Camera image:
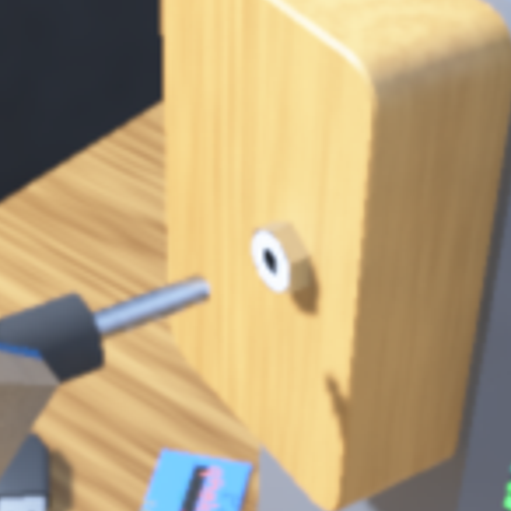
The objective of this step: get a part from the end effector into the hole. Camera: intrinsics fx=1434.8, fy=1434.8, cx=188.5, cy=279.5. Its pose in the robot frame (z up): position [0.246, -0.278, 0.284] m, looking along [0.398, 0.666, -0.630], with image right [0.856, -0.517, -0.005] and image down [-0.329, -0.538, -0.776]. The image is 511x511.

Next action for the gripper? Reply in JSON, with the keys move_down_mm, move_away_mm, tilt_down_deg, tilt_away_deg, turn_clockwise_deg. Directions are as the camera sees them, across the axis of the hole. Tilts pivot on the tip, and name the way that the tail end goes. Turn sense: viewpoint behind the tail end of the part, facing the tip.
{"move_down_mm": 0.0, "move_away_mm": 0.0, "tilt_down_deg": 1, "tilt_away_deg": -1, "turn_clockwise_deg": 0}
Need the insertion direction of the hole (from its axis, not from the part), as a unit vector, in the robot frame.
[1.00, 0.00, 0.00]
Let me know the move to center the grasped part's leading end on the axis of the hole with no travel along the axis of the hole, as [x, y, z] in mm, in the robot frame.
[0.0, 0.0, 0.0]
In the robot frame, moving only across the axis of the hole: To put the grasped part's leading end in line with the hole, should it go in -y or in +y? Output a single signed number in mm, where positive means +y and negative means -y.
0.0
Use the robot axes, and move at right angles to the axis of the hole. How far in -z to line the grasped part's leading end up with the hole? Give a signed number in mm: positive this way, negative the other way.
0.0
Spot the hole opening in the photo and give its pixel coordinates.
(270, 261)
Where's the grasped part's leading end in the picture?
(205, 286)
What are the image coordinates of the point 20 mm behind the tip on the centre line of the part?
(72, 336)
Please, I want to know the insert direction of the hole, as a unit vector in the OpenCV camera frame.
[0.86, -0.33, 0.40]
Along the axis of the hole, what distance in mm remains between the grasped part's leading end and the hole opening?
10.5 mm
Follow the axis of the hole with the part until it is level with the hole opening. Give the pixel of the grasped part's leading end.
(270, 261)
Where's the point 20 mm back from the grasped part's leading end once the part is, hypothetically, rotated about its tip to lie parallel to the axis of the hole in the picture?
(73, 338)
